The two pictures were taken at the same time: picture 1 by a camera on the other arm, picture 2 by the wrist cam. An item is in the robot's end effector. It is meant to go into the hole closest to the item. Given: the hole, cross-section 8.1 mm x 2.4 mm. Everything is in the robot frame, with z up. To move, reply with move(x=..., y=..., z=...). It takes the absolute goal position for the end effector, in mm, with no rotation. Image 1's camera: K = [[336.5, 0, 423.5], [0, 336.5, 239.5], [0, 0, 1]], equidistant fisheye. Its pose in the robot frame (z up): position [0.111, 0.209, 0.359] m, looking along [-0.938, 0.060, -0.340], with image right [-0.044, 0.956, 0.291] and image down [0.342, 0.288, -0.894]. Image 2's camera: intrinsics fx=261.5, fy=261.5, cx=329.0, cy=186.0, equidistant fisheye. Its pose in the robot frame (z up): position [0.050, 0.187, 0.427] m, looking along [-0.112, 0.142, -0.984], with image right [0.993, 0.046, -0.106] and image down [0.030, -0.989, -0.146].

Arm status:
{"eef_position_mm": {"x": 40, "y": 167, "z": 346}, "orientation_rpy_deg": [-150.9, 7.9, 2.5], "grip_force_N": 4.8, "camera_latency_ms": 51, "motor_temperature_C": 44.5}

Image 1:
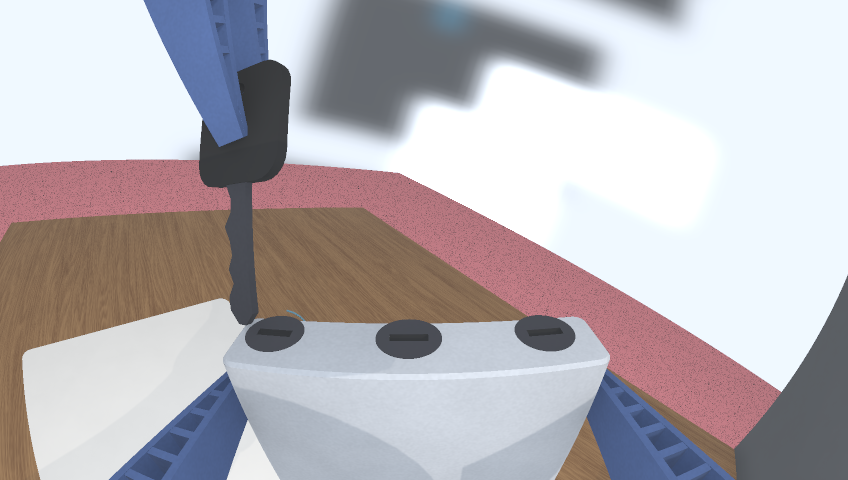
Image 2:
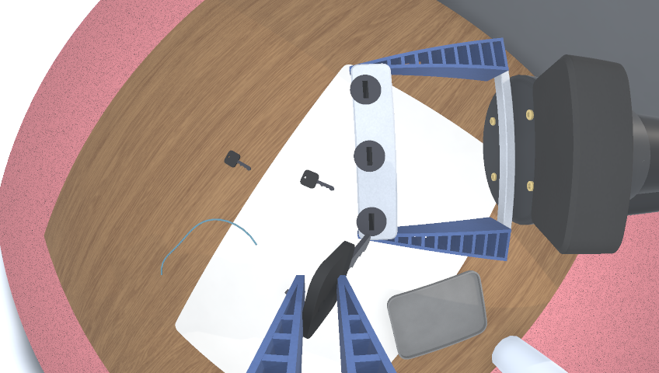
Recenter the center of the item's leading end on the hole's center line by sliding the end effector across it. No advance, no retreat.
move(x=41, y=175, z=348)
